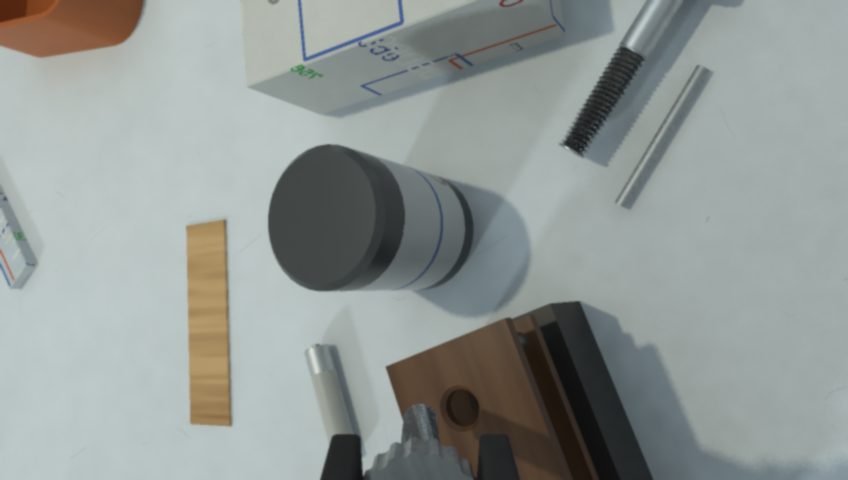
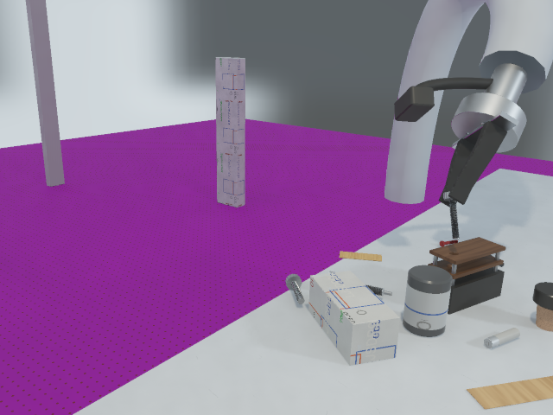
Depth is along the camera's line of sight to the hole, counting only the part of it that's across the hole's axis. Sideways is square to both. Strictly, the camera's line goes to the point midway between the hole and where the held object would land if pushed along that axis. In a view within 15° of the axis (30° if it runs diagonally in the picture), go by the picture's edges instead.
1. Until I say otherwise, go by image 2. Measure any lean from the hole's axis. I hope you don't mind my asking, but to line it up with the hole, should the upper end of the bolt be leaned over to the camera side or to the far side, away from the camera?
Camera side
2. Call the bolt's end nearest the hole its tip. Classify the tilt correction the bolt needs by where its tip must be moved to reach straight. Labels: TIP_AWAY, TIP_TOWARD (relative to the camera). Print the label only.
TIP_AWAY
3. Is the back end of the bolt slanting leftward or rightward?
It slants leftward.
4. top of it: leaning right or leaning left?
left
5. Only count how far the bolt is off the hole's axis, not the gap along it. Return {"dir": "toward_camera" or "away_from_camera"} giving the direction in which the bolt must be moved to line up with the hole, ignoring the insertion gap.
{"dir": "away_from_camera"}
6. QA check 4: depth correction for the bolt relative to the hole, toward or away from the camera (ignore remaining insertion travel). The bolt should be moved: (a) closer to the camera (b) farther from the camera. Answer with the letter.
b
